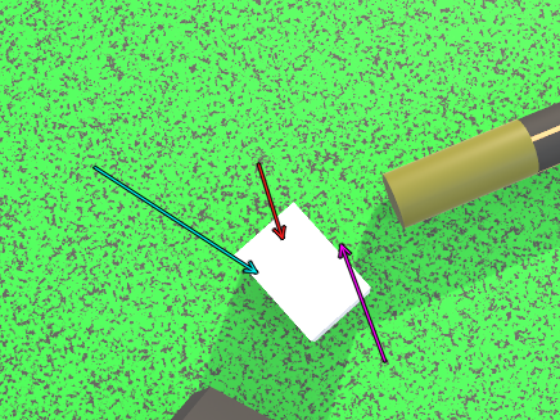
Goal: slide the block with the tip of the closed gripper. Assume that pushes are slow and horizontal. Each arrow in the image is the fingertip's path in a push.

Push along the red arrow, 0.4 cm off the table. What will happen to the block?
It slides along with almost no turn.
